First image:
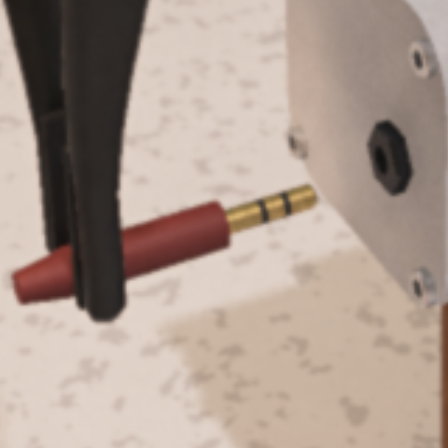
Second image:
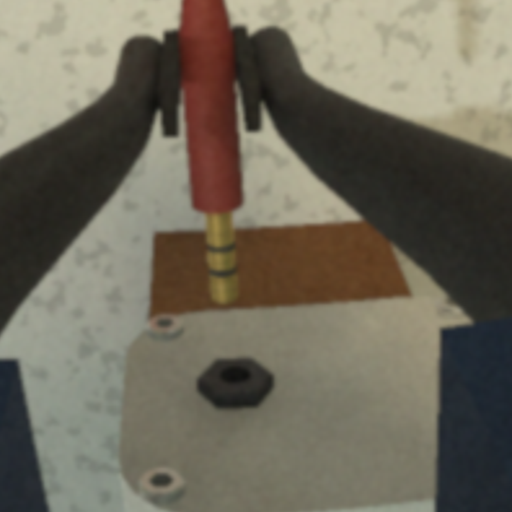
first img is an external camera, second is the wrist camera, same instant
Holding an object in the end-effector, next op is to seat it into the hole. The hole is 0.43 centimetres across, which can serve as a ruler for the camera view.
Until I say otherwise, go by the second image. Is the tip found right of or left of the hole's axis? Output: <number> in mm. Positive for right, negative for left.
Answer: -0.8
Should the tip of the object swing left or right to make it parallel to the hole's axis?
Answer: left
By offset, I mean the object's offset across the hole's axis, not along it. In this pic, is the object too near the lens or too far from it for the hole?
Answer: Too far
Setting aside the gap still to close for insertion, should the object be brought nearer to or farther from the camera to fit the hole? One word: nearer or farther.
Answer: nearer
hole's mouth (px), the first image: (381, 160)
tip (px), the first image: (313, 194)
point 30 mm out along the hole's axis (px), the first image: (182, 214)
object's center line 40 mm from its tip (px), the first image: (37, 282)
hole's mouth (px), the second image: (235, 374)
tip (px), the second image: (225, 299)
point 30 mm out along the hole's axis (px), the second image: (226, 173)
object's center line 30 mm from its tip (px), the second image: (208, 82)
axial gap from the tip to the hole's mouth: 10.9 mm
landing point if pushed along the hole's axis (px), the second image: (228, 366)
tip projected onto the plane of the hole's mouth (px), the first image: (383, 175)
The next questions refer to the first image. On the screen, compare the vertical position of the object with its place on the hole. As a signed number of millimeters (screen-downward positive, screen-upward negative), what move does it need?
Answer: -2.1 mm
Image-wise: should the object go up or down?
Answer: Up
